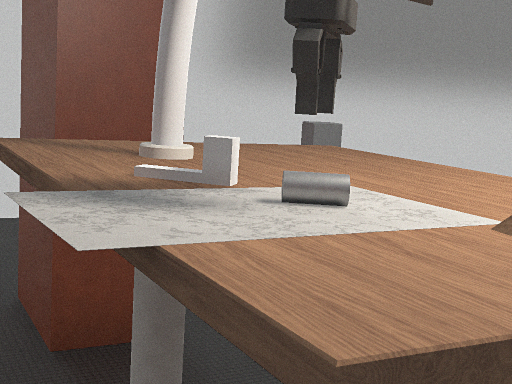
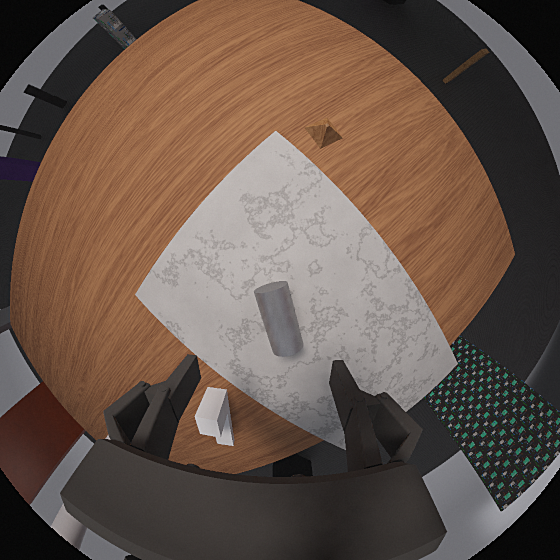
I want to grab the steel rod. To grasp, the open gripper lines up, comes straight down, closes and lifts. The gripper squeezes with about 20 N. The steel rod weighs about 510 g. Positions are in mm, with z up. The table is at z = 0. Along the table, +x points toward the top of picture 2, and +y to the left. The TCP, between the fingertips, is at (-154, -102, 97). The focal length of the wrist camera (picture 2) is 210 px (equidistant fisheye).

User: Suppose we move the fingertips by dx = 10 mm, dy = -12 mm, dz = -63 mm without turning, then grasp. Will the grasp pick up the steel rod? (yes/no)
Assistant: no
